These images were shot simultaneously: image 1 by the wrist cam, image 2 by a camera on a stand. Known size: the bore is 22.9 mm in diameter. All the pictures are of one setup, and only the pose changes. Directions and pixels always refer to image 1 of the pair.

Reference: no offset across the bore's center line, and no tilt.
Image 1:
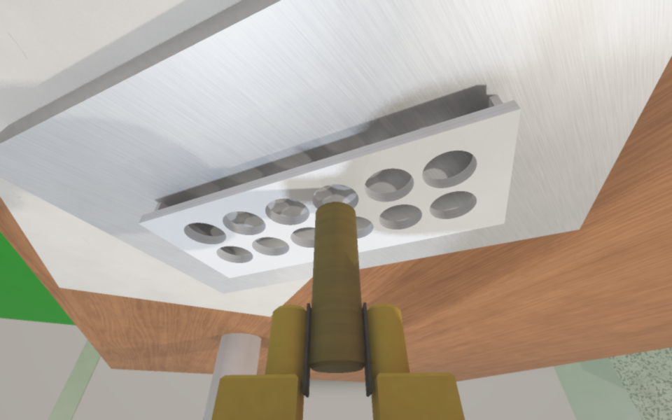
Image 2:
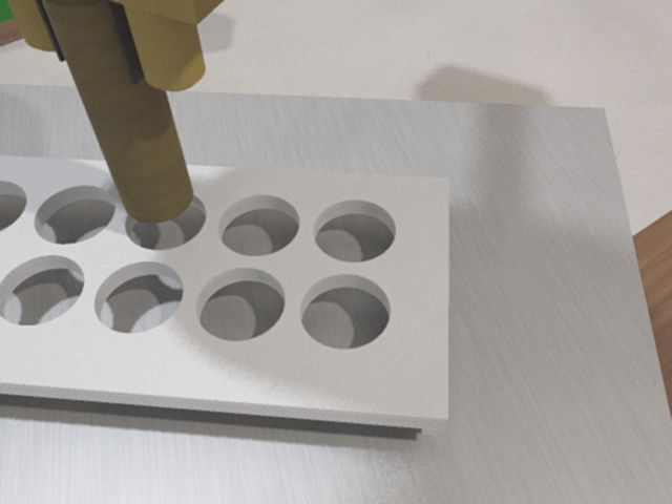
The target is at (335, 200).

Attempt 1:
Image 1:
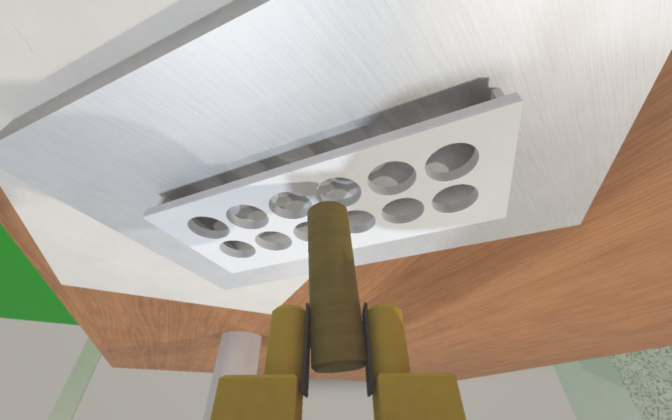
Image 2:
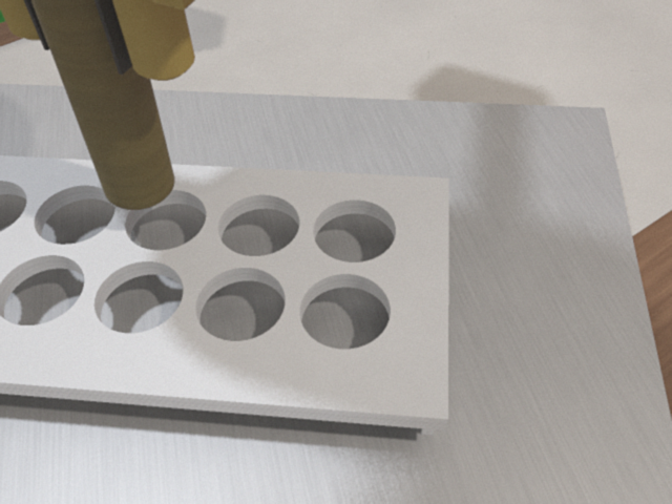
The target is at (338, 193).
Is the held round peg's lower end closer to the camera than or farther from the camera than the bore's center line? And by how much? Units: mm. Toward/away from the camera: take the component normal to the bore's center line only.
0.3 mm farther
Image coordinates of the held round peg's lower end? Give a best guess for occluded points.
(327, 211)

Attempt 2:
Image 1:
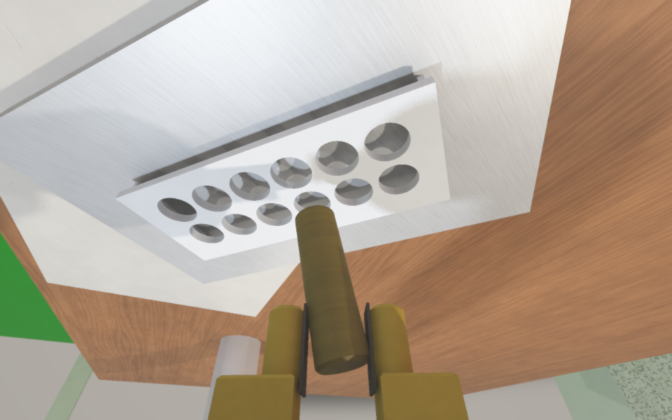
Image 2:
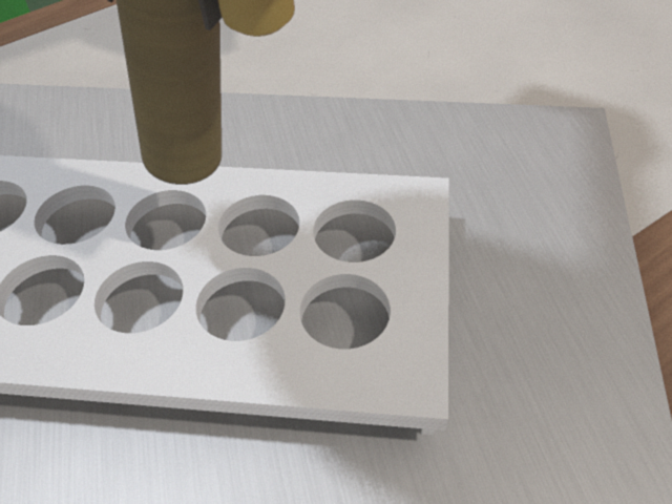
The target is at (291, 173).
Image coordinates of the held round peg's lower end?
(314, 216)

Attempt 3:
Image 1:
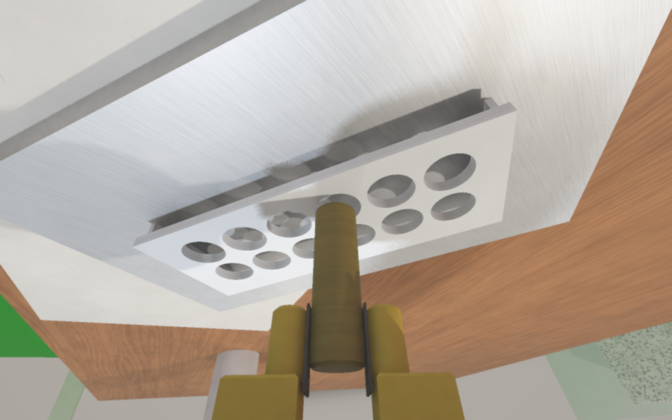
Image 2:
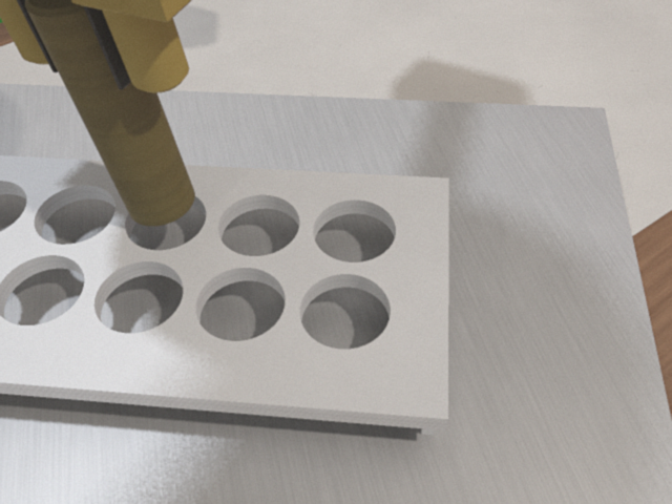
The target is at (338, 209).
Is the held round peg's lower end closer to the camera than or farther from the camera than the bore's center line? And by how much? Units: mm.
2.1 mm closer
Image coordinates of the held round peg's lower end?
(335, 212)

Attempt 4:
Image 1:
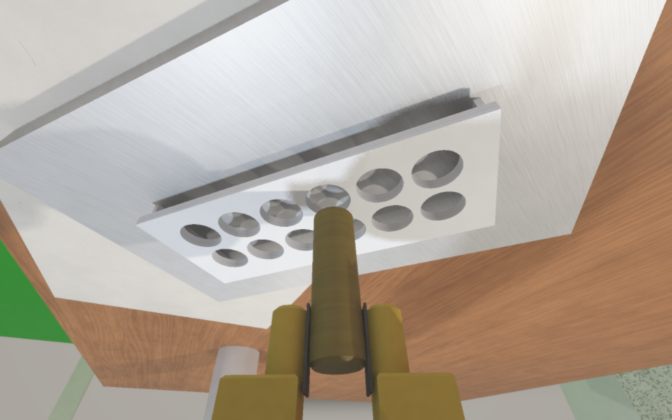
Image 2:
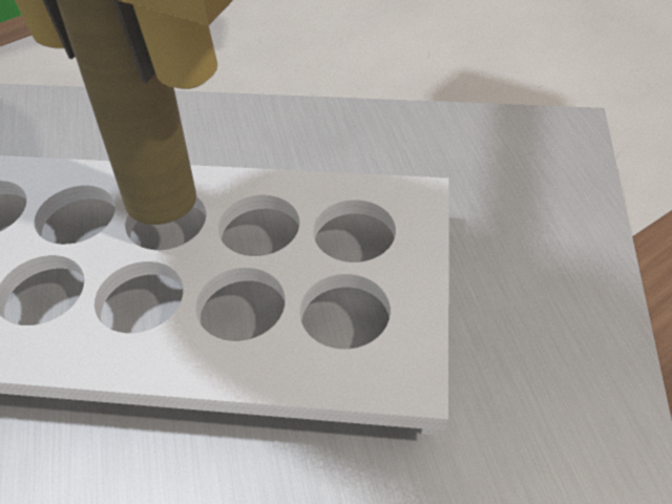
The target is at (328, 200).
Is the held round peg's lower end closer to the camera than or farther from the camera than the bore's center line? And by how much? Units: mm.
1.7 mm farther
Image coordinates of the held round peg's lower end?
(333, 218)
